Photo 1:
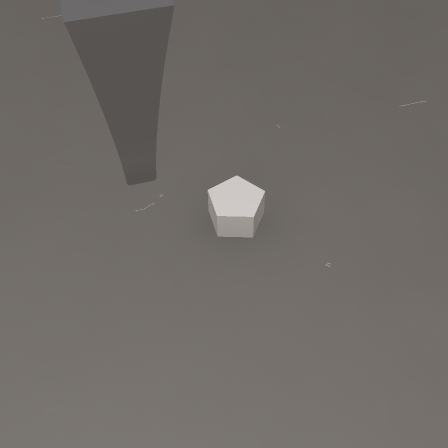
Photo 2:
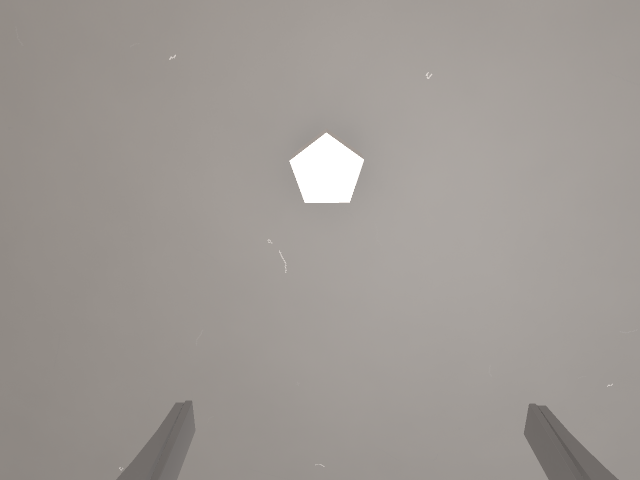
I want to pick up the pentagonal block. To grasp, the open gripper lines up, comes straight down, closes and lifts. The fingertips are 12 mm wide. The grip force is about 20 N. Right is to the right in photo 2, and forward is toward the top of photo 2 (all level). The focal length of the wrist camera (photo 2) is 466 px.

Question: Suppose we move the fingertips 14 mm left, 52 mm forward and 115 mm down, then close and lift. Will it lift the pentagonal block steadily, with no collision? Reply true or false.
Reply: true

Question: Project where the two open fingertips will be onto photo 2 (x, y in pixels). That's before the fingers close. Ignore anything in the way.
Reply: (218, 179) and (423, 179)

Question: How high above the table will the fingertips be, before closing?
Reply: 4 mm

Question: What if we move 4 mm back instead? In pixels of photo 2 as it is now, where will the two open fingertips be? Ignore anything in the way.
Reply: (195, 426) and (523, 429)

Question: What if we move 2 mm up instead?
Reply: (192, 418) and (527, 422)

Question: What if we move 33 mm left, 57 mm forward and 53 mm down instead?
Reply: (133, 200) and (405, 200)

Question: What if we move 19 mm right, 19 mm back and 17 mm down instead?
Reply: (263, 425) and (552, 427)

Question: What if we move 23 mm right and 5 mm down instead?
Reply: (267, 404) and (589, 407)

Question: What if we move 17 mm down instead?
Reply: (207, 382) and (506, 384)

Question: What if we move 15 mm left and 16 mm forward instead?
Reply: (142, 371) and (484, 374)
